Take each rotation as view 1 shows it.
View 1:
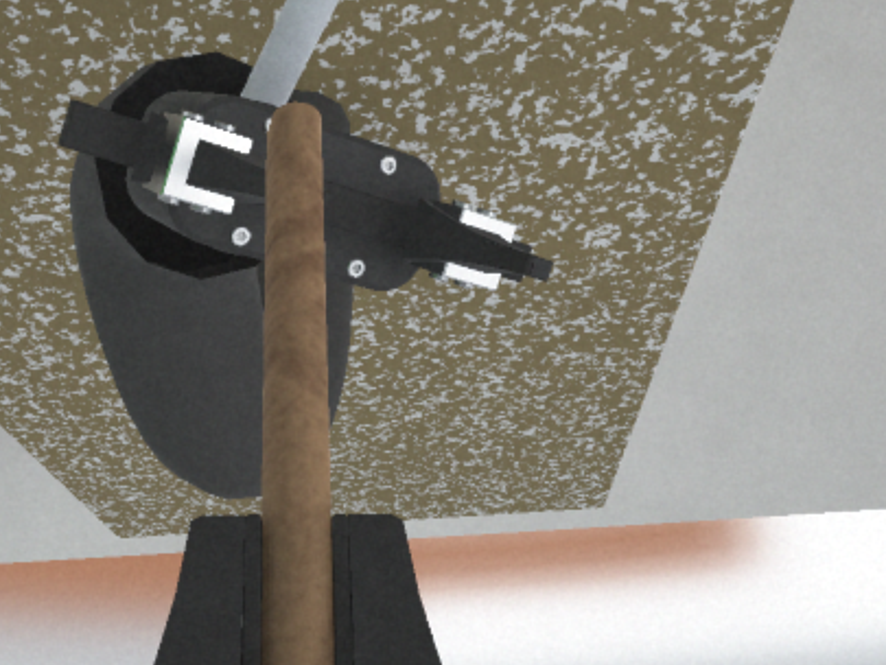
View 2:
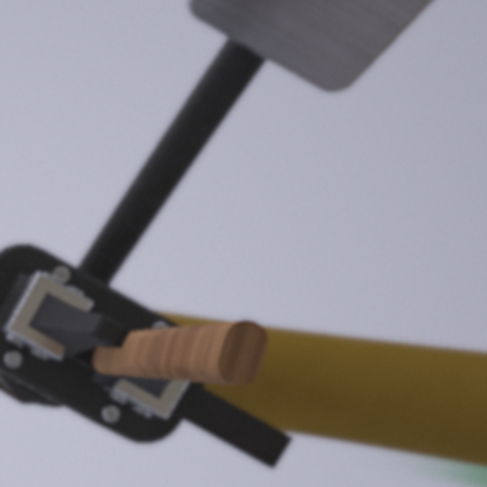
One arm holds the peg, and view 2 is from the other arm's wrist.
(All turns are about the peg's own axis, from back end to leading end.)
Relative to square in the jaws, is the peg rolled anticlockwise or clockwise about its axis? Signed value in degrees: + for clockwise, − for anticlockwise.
14

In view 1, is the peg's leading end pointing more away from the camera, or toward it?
away
